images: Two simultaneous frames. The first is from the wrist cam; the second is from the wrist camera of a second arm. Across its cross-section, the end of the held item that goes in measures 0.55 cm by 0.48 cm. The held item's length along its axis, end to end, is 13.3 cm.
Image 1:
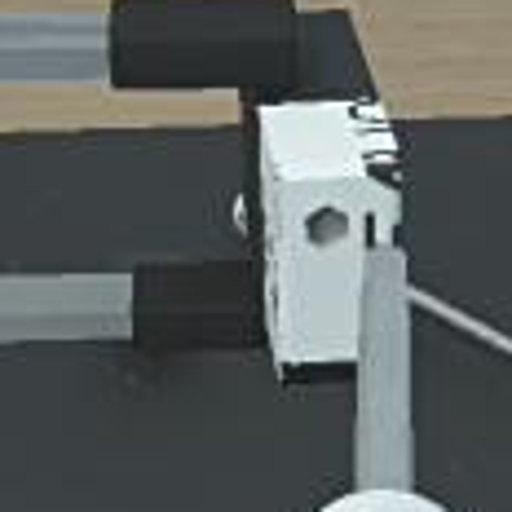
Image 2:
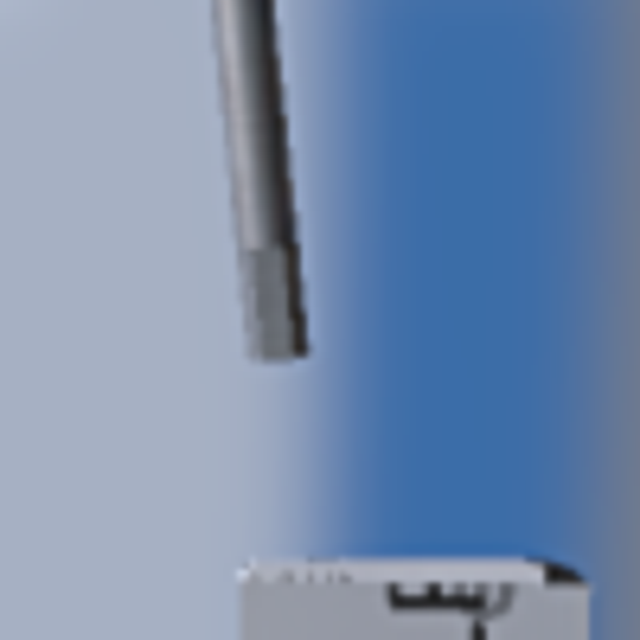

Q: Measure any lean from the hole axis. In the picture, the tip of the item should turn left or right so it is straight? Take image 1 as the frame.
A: left
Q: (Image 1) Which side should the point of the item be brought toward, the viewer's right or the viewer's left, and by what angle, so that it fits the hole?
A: The viewer's left, 6.9°
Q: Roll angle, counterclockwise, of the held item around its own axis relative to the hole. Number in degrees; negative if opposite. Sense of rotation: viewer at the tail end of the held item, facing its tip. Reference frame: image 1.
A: -3.2
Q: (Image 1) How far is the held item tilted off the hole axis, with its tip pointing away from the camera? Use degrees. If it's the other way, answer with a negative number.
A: 7.9
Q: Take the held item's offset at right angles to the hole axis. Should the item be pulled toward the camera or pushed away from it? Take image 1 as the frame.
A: pushed
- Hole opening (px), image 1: [326, 228]
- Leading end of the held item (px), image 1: [384, 263]
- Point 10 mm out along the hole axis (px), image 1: [337, 267]
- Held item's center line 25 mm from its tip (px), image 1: [384, 356]
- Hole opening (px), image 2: [327, 563]
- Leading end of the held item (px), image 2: [278, 359]
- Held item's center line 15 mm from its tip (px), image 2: [261, 190]
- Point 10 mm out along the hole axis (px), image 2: [328, 446]
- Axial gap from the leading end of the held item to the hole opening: 17.8 mm
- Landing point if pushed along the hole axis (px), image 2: [278, 560]
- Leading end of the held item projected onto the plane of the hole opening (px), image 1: [362, 193]
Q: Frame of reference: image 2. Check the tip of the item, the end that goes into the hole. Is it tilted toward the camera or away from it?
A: Away from it
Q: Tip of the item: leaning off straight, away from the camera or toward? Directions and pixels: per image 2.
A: Away
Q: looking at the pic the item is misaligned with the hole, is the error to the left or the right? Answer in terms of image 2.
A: to the left
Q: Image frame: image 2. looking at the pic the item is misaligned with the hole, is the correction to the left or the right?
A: to the right
